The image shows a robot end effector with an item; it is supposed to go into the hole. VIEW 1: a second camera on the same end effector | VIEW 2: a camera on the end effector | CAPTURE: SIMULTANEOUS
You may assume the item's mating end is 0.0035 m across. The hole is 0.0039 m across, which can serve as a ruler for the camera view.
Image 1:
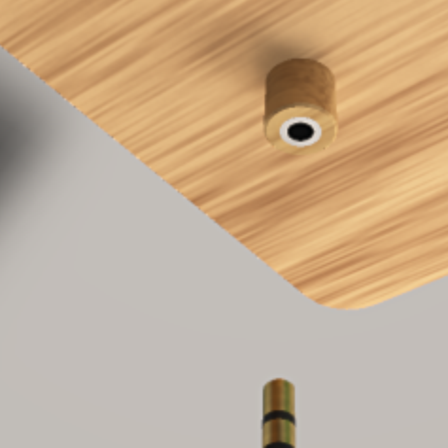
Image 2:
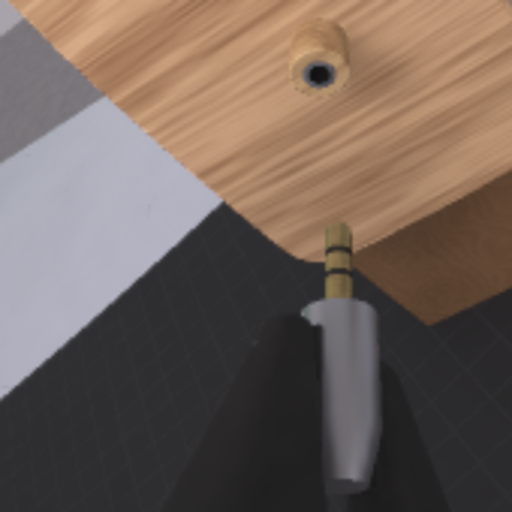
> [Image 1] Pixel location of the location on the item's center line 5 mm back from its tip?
[278, 427]
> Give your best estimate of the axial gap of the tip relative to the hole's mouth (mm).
36.9 mm
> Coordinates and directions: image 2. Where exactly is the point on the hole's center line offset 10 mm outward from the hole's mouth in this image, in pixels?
[319, 111]
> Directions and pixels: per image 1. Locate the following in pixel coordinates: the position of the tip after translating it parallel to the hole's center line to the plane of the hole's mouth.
[284, 139]
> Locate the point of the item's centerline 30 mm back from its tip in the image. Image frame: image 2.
[339, 435]
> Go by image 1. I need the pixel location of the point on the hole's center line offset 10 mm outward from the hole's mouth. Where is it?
[300, 186]
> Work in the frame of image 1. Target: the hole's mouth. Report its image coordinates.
[300, 131]
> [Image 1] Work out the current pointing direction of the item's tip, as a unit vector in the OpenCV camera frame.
[0.00, -0.51, 0.86]
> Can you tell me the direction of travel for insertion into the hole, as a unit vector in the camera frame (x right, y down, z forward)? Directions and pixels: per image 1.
[0.02, -0.60, 0.80]
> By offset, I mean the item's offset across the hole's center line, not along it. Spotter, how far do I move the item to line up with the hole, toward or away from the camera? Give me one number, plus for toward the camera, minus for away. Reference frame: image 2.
-1.5 mm
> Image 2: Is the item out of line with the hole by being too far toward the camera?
Yes
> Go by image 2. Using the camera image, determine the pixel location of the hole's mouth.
[319, 74]
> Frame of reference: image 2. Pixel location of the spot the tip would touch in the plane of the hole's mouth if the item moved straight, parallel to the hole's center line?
[332, 67]
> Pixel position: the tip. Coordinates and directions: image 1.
[279, 385]
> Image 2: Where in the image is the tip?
[338, 227]
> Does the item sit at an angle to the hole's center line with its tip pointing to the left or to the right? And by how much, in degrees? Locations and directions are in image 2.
Right, 1 deg
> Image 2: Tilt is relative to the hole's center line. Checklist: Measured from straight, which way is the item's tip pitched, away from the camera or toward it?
The tip is pitched 6° toward the camera.
